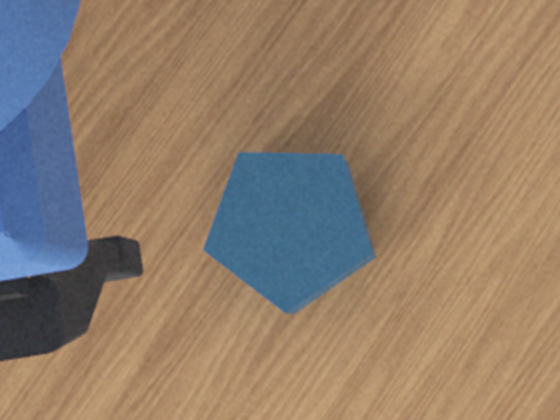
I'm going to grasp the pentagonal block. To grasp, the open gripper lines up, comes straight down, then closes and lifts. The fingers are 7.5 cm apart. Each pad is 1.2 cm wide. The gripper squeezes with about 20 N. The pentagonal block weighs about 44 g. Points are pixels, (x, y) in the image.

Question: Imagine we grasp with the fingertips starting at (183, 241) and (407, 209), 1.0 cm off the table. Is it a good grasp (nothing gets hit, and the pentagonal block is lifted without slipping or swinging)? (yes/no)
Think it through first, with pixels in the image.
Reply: Way in: clear.
The fingers overlap it by 1.6 cm from their tips.
Width at the pads: 5.1 cm
Once gripped, the pads press on it about 5° from head-on.
Weight: about 44 g
Center of mass: (292, 227), 0.1 cm horizontally from the middle of where it's gripped
The pads can hold that.
Answer: yes
